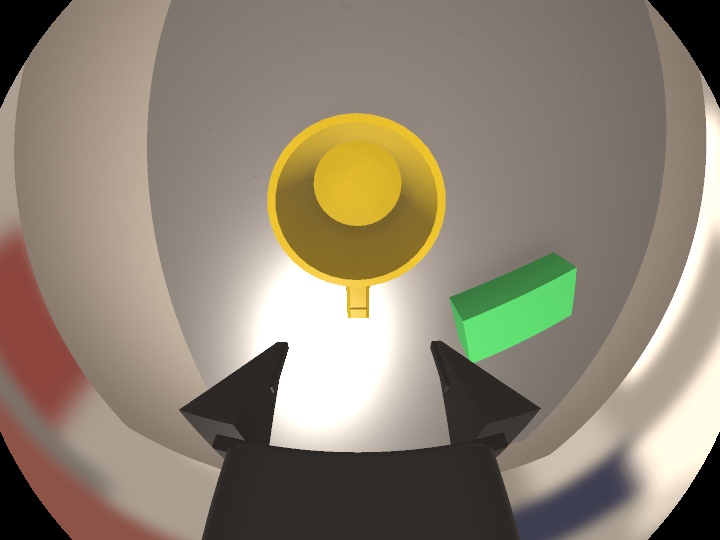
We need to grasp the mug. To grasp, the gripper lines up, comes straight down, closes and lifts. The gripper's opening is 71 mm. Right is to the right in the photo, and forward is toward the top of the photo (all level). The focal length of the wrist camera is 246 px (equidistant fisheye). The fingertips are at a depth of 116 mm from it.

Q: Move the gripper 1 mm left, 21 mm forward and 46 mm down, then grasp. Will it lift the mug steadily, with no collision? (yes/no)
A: yes

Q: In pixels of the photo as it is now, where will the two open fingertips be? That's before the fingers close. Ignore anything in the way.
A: (299, 268) and (414, 267)

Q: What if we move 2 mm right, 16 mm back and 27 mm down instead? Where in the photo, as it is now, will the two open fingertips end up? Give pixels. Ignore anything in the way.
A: (304, 334) and (419, 333)

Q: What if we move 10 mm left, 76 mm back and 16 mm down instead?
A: (299, 401) and (394, 402)
